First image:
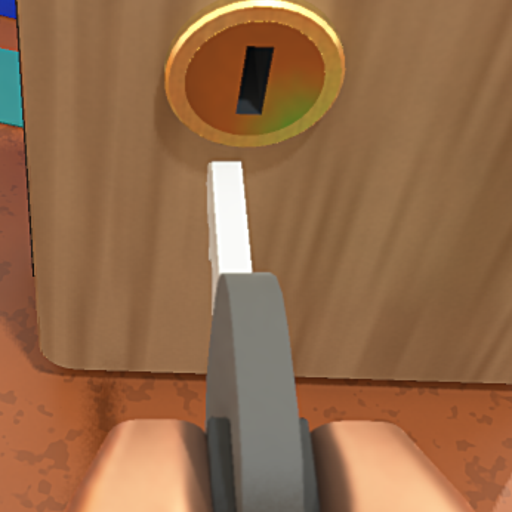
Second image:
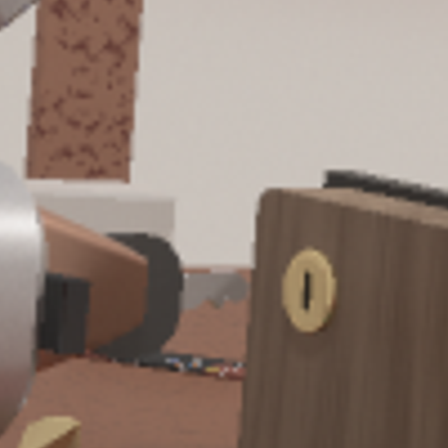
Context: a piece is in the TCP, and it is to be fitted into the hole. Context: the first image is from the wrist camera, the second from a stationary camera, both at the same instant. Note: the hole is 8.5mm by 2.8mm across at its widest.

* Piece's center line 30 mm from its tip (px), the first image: [243, 455]
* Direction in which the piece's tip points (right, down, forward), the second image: [0.77, 0.01, 0.64]
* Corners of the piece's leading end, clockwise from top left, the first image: [208, 163], [235, 163], [233, 182], [206, 182]
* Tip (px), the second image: [246, 290]
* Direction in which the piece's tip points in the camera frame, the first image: [0.01, -0.79, 0.61]
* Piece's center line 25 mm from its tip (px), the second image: [150, 294]
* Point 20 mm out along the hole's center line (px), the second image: [232, 293]
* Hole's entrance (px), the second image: [307, 291]
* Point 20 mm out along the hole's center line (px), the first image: [269, 223]

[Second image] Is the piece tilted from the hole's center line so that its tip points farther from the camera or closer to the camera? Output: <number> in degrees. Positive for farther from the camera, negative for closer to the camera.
0.3

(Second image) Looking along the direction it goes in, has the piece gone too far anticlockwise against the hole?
Yes
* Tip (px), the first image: [221, 173]
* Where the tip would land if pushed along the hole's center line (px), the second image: [296, 289]
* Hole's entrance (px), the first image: [254, 81]
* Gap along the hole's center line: 13.6 mm

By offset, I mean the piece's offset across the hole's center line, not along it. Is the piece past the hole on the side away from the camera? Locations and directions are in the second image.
Yes

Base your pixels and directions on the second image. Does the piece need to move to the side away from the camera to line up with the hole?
No
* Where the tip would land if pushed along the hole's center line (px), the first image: [214, 81]

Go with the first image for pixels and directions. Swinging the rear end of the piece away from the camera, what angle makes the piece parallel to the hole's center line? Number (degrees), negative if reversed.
-0.4
